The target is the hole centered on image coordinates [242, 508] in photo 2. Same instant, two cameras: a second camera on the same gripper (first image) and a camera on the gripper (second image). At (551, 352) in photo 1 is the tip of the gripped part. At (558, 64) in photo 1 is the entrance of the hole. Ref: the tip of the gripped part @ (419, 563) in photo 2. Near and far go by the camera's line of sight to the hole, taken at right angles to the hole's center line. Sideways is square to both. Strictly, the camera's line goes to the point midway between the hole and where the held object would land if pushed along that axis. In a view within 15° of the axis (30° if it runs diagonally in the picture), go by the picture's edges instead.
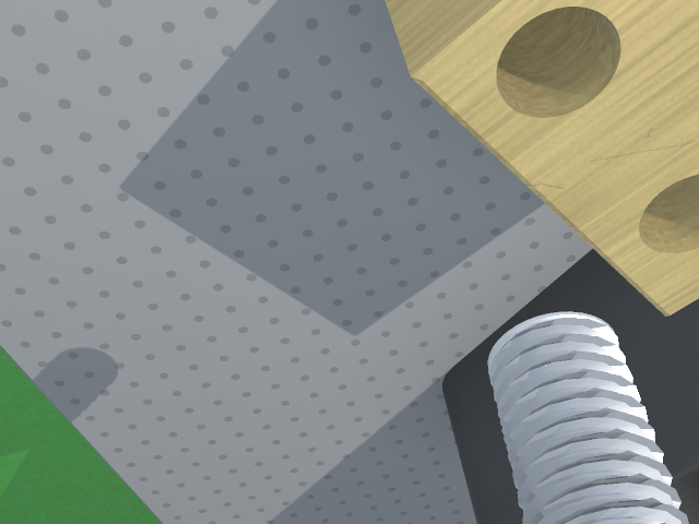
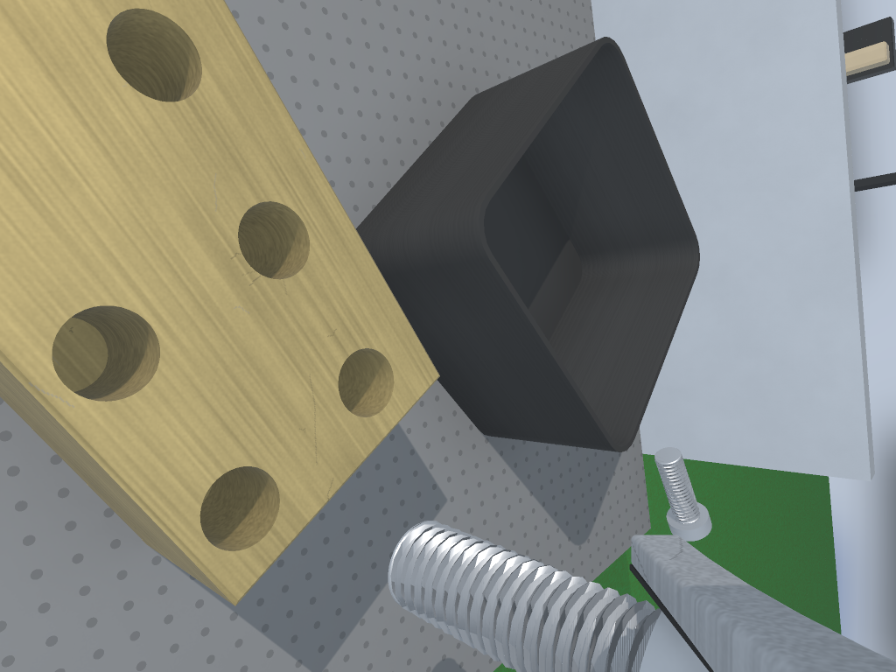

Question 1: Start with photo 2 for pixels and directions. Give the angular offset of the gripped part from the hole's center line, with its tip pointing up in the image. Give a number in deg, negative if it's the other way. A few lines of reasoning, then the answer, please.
Tip at (419, 563)
50 mm back along its center line: (620, 657)
If it were straight, that would be at (620, 639)
The difference has a component of 17.3 px down in the image
At about 6.57 px/mm, that's 17.3 / 6.57 = 2.6 mm
Its tail end leans asin(2.6 / 50) = 3° that way, so its tip points up in the image
So: 3
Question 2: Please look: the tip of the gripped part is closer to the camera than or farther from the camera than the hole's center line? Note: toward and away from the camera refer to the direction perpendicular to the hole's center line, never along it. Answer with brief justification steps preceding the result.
Photo 2: tip at (419, 563), hole at (242, 508)
Photo 1: tip at (551, 352), hole at (558, 64)
Let g be the gap along the axis, d the offset away from photo 2's camera, and s the offset downward in photo 2
s ≈ -2.9 mm
In photo 2 it looks 41.2 mm out along the axis: 0.47 g + 0.88 d + 0.02 s = 41.2
In photo 1 it looks -20.9 mm across the axis (right is positive): -0.84 d - 0.54 s = -20.9
Solving: g = 37.7 mm, d = 26.7 mm
So: farther
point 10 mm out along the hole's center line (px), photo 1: (578, 100)
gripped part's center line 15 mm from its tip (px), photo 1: (577, 437)
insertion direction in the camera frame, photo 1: [-0.13, -0.69, 0.71]
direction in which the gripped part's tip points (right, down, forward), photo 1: [-0.07, -0.70, 0.71]
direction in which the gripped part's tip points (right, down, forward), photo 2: [-0.70, -0.03, 0.71]
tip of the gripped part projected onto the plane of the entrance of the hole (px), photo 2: (328, 529)
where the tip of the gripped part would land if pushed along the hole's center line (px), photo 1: (489, 192)
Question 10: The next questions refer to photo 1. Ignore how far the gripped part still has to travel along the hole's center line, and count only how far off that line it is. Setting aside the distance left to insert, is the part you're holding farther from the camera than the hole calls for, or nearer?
Farther
